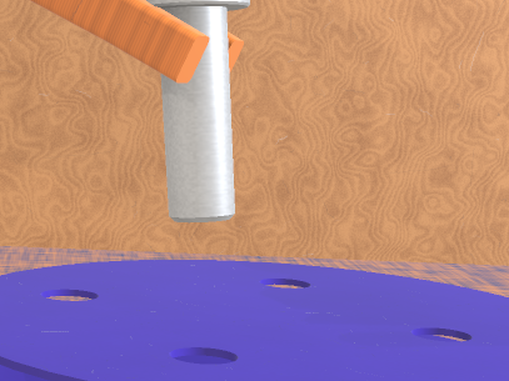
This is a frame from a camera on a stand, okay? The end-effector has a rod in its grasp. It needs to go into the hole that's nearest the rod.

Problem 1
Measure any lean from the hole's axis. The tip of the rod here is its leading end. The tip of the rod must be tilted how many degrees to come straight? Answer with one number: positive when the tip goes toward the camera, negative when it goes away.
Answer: -3°

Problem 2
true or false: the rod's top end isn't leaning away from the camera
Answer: false

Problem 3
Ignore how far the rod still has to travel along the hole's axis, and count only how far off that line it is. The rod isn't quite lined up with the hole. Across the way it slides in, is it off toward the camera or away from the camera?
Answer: away

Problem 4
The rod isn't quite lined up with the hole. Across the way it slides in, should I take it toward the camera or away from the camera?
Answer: toward

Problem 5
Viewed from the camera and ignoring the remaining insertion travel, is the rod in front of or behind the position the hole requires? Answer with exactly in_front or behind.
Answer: behind

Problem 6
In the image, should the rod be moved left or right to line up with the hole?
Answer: Right

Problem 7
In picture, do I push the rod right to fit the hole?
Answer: Yes

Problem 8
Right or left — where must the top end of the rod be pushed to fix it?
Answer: It must be pushed to the right.

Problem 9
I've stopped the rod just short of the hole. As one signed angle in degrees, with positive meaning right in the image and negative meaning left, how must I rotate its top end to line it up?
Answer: 6°

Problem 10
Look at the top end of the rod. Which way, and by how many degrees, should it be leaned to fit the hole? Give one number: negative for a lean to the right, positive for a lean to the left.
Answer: -6°
